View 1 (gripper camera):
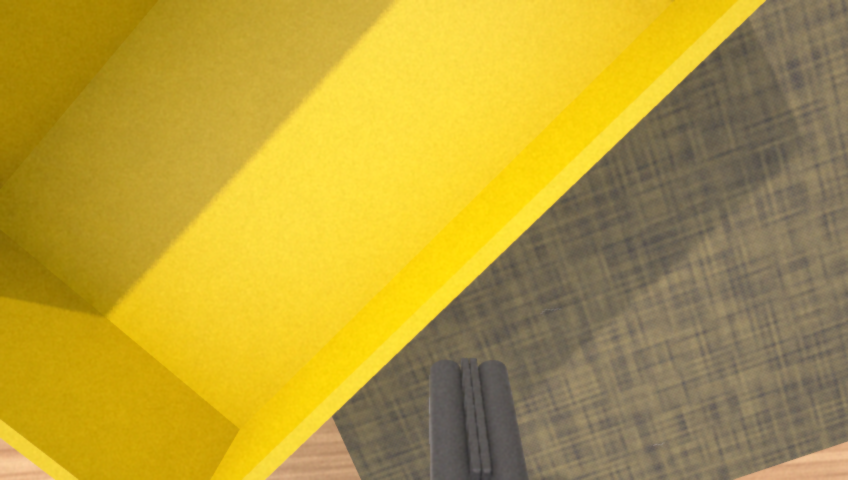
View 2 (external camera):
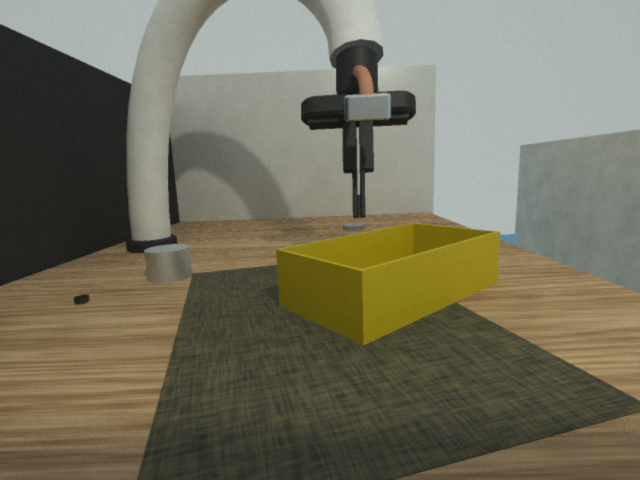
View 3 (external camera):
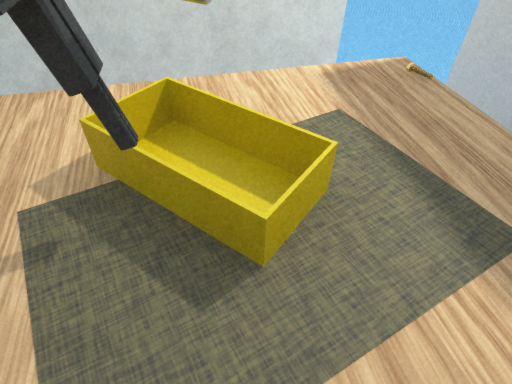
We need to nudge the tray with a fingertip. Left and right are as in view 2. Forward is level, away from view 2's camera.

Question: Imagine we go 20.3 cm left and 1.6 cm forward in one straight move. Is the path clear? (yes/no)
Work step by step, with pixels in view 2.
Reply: Path of the gripper's tip: (359, 217) to (196, 222)
Height above the table: 7.6 cm to 7.6 cm
Nothing is in the way.
Answer: yes
